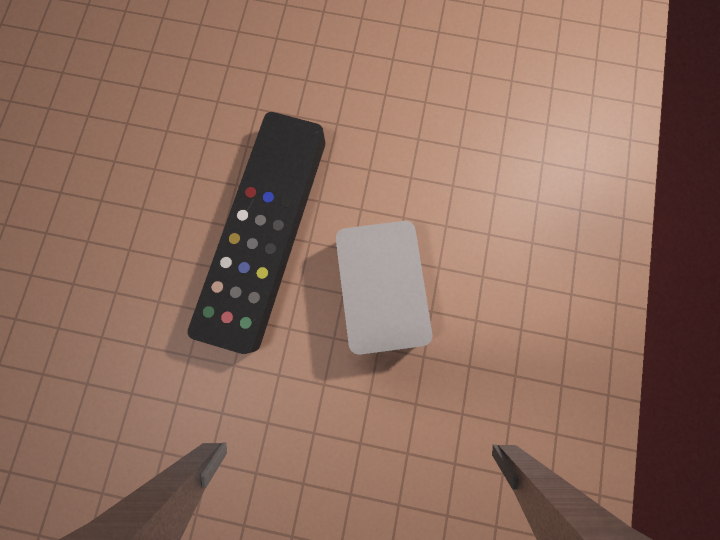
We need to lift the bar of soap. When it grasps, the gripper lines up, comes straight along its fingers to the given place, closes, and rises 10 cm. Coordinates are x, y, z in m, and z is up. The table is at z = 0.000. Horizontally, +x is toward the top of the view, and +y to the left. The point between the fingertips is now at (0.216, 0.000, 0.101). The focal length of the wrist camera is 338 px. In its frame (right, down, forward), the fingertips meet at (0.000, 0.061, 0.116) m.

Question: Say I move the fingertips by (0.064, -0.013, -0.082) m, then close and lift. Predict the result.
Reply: It's held firmly, and lifts cleanly.
